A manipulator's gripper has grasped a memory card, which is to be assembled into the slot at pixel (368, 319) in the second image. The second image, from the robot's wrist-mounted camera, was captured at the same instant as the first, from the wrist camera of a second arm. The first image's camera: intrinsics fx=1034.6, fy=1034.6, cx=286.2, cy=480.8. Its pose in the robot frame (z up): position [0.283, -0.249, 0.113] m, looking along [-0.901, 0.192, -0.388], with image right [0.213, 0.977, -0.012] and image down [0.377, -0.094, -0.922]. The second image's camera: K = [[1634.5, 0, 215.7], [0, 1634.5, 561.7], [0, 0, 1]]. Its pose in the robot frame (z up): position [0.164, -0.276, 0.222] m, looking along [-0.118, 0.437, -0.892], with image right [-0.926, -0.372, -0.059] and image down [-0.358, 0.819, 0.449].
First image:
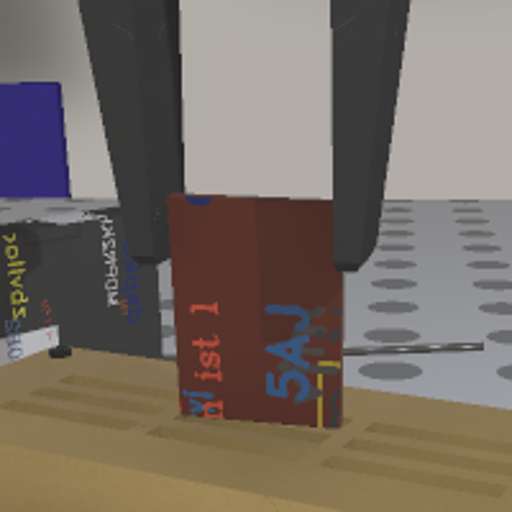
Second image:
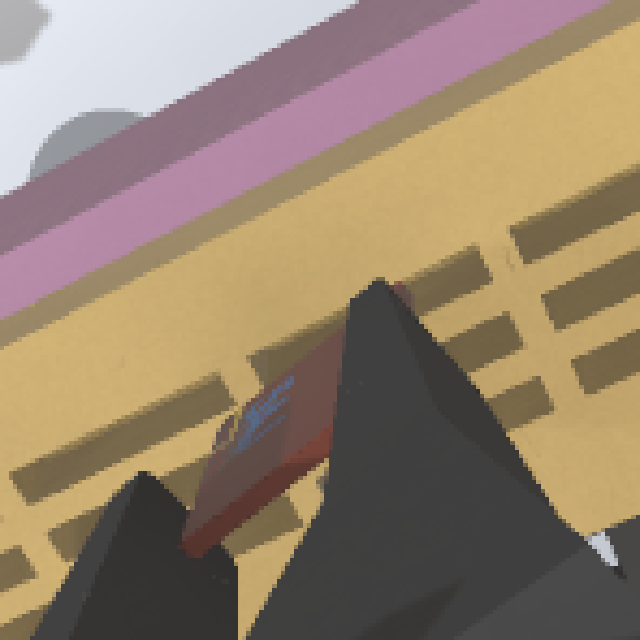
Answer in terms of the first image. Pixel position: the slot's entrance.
(224, 442)
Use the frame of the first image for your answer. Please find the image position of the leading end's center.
(260, 419)
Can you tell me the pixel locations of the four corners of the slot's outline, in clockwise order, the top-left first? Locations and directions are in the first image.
(143, 434), (159, 425), (310, 451), (296, 461)
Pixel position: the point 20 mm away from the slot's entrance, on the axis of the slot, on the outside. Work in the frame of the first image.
(219, 311)
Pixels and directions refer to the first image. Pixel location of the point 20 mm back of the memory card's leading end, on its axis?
(257, 286)
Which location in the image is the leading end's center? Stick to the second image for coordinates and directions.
(314, 360)
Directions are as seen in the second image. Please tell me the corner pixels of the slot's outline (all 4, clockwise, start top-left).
(246, 356), (475, 243), (494, 281), (265, 391)
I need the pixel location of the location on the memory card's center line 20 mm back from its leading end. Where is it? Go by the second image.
(300, 425)
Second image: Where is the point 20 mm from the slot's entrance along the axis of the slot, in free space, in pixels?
(373, 387)
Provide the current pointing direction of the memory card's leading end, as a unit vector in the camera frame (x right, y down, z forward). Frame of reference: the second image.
[0.12, -0.41, 0.90]
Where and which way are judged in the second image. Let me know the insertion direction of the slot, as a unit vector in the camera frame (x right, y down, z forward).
[0.06, -0.45, 0.89]
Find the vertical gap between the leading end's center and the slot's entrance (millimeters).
4.6 mm
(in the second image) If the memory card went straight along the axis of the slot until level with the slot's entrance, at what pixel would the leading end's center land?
(314, 345)
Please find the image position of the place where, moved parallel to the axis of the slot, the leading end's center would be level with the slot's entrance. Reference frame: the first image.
(261, 449)
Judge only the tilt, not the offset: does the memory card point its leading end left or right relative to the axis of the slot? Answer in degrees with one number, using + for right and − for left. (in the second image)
3
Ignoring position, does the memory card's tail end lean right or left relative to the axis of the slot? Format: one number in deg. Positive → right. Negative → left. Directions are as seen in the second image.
-3
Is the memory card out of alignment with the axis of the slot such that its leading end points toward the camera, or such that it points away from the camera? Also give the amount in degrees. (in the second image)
away, 3°
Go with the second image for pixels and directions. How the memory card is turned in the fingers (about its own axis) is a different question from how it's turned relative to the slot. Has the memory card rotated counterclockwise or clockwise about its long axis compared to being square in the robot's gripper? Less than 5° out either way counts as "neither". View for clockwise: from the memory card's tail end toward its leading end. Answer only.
neither
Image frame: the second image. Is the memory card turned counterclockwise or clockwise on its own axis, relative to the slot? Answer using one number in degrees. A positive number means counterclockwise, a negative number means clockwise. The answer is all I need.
13
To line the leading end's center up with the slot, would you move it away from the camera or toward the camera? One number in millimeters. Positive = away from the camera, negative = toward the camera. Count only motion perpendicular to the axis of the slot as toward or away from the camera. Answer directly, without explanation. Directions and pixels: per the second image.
-2.6
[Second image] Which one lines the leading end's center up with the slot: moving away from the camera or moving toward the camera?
toward
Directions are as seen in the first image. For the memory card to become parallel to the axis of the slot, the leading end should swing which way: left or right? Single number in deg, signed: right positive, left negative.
0
